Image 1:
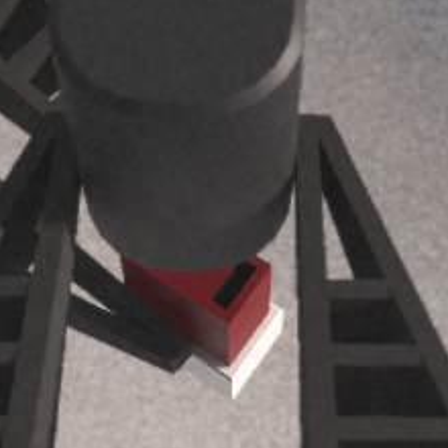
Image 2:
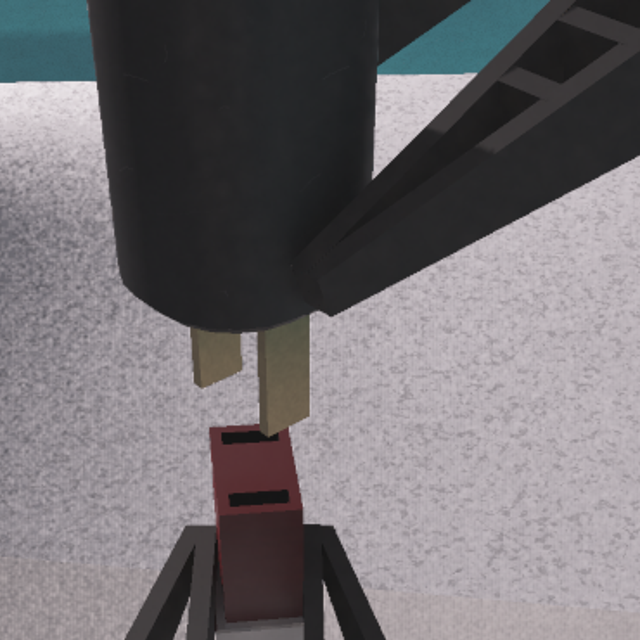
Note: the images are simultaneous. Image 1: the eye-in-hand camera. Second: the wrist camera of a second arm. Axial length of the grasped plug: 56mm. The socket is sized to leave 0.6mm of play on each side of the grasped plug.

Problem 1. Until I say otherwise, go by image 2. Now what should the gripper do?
Turn the grasped plug 34 degrees clockwise, as seen from its tail end. Then push it straight in.

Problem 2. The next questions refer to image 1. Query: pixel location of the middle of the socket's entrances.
[195, 259]

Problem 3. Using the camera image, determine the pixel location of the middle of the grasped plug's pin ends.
[194, 230]

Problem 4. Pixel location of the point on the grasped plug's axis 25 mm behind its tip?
[188, 141]

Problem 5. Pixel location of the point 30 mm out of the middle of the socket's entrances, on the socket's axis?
[190, 161]

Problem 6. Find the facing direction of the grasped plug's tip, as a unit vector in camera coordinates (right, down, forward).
[-0.04, 0.43, 0.90]

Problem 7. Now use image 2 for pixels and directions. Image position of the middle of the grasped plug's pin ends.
[251, 402]

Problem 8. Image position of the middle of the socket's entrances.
[254, 466]

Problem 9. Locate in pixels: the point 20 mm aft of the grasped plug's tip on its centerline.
[245, 250]

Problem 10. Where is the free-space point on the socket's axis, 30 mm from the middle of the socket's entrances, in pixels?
[246, 246]

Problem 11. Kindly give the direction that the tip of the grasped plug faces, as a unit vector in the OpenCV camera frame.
[-0.03, 0.71, 0.70]

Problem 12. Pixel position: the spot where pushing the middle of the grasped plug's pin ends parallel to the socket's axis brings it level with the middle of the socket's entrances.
[253, 466]

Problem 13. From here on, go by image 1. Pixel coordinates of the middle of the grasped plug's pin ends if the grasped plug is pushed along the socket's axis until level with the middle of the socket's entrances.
[196, 258]

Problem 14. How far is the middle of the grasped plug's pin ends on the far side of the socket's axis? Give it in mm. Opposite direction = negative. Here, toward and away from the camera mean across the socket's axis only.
0
